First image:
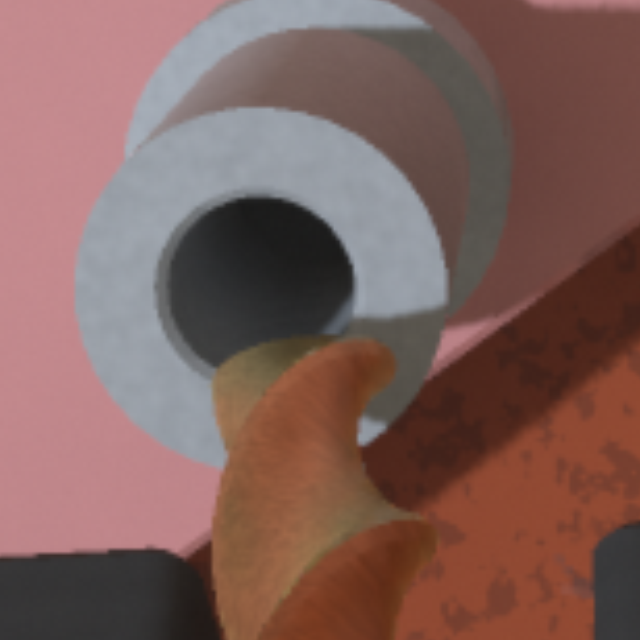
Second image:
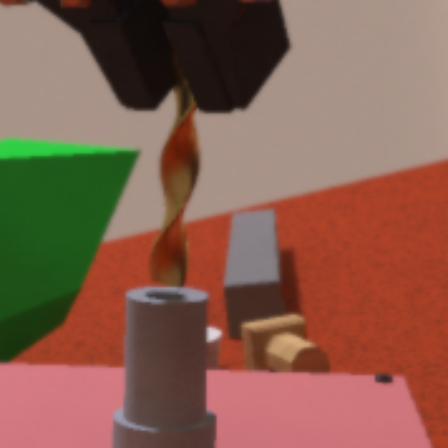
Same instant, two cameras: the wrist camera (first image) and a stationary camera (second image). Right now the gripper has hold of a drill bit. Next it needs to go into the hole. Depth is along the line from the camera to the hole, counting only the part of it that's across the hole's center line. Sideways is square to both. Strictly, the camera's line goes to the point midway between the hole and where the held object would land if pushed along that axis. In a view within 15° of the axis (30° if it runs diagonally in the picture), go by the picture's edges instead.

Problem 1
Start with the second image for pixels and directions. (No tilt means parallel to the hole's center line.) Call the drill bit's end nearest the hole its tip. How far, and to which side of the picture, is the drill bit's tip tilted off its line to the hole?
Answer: 5° to the left

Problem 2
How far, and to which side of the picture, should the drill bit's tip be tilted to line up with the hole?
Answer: 5° to the right

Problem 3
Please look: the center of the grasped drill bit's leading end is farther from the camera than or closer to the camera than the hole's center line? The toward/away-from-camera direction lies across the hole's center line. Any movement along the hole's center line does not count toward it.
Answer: closer

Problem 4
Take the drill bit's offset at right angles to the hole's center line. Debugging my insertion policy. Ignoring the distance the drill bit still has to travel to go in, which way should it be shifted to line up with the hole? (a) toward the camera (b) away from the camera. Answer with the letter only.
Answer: b

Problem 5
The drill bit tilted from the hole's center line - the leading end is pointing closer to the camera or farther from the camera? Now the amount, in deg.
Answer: farther, 7°

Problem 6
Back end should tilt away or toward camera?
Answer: away
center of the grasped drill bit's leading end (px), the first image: (304, 376)
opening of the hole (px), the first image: (260, 291)
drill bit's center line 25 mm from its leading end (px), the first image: (335, 628)
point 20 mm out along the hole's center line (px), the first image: (188, 437)
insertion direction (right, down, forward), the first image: [0.05, -0.08, 1.00]
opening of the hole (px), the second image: (167, 294)
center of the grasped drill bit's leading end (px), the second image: (166, 282)
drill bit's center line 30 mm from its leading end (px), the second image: (184, 124)
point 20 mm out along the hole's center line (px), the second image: (169, 188)
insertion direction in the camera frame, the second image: [-0.02, 1.00, 0.03]
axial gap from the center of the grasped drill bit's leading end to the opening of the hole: 3 mm
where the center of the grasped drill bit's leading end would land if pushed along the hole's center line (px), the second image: (166, 298)
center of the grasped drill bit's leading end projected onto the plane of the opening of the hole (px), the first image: (311, 355)

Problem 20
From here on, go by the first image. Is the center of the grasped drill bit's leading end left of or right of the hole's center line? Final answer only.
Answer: right

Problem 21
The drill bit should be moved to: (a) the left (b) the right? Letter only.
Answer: a
